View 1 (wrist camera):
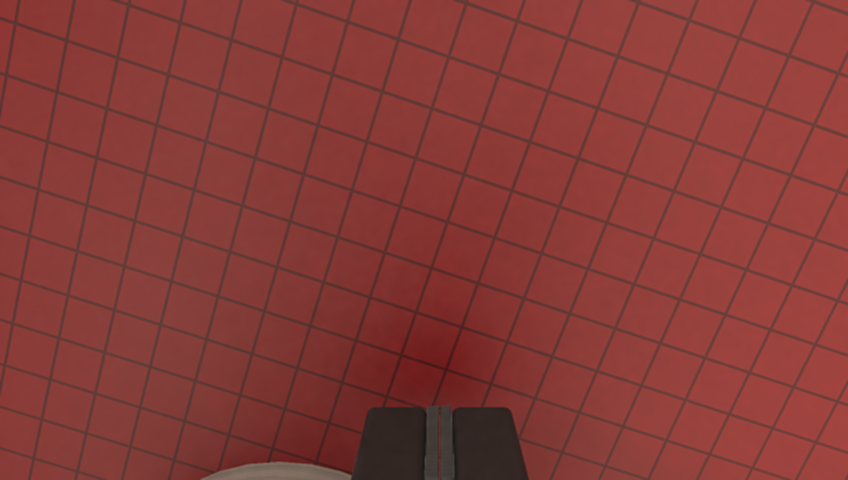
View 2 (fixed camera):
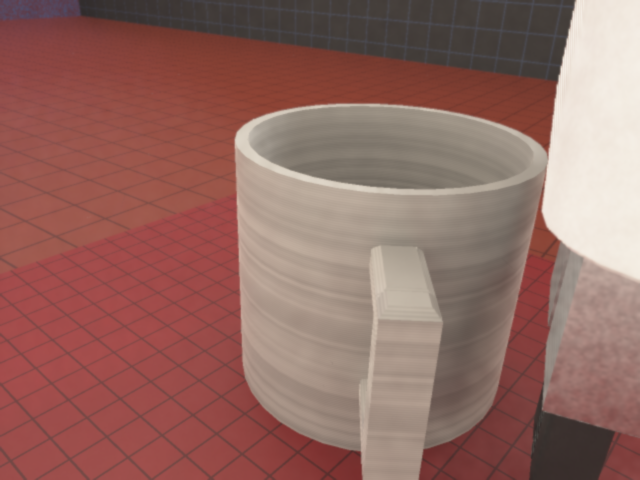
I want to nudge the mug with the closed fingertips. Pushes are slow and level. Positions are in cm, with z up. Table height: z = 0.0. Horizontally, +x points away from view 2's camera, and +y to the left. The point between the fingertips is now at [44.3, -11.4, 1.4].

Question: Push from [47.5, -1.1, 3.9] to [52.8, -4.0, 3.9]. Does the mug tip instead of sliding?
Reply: No

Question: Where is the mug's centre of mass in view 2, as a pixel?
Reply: [376, 285]
